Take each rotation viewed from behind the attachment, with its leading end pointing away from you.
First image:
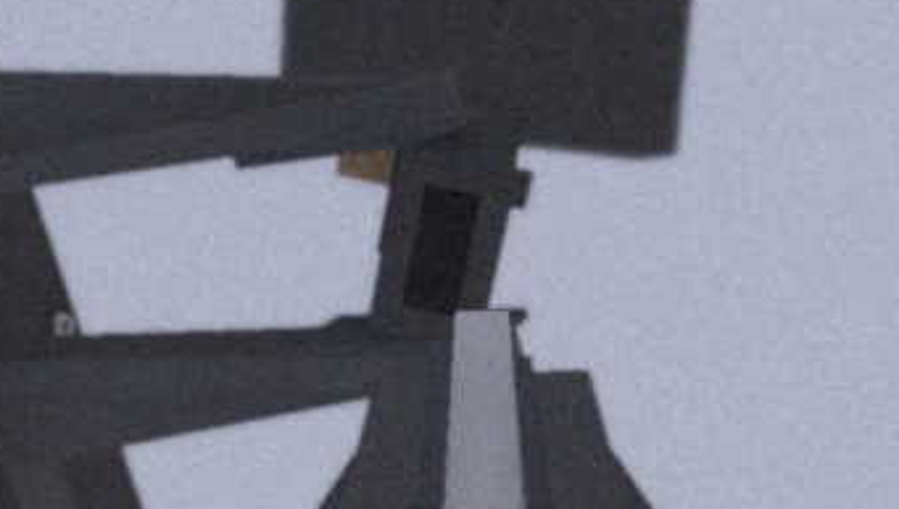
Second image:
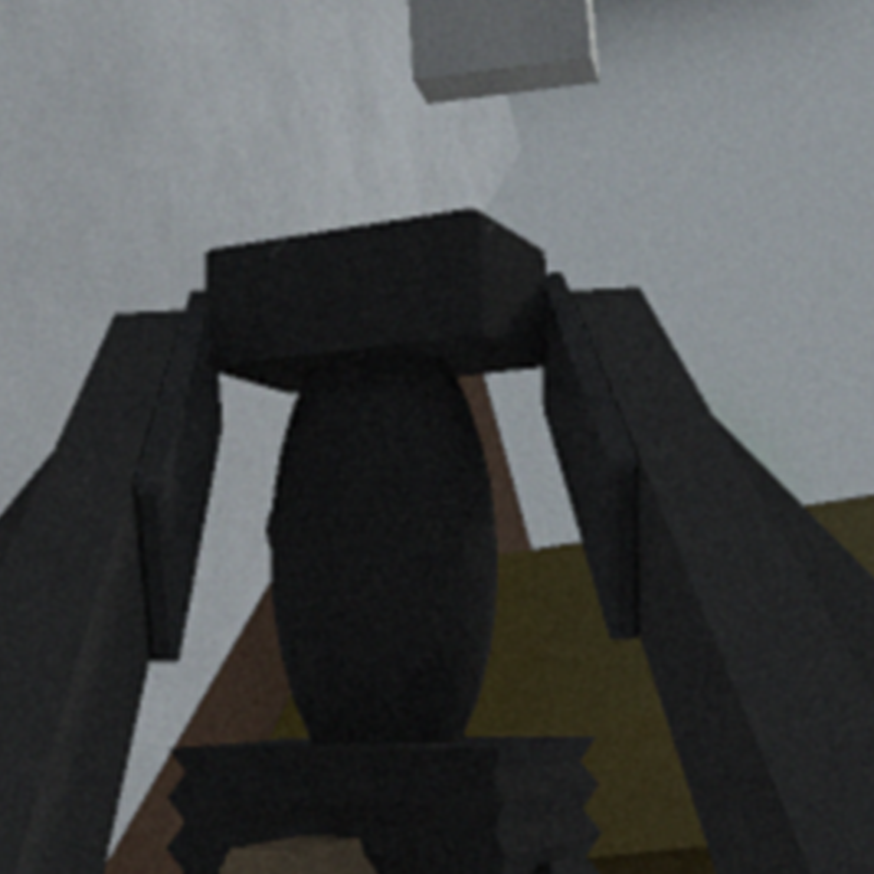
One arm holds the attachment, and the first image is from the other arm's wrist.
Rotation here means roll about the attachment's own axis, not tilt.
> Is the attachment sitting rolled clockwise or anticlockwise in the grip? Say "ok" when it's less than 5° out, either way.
anticlockwise

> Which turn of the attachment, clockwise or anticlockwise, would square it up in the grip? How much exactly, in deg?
26° clockwise
